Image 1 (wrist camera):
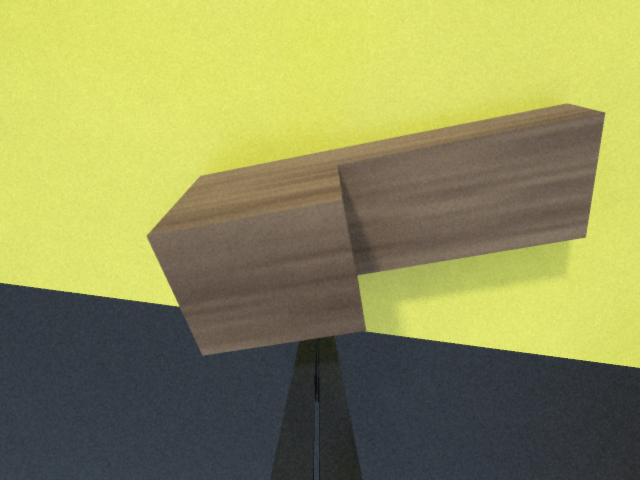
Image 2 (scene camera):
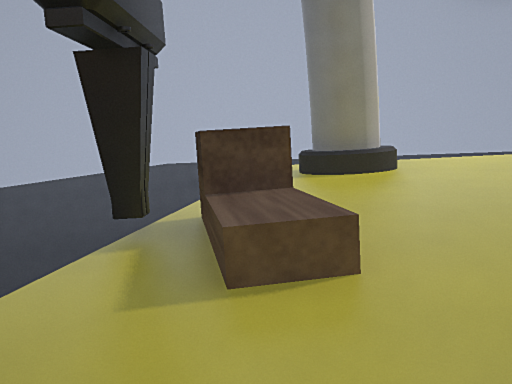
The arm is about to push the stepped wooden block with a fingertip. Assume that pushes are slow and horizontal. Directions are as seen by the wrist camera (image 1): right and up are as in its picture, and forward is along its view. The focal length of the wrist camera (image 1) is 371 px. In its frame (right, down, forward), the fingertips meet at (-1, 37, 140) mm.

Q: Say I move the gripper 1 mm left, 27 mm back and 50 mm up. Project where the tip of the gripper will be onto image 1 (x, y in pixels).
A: (312, 195)

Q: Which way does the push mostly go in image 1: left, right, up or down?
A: up

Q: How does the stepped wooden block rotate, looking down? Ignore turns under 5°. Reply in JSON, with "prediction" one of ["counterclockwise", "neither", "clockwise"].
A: {"prediction": "clockwise"}
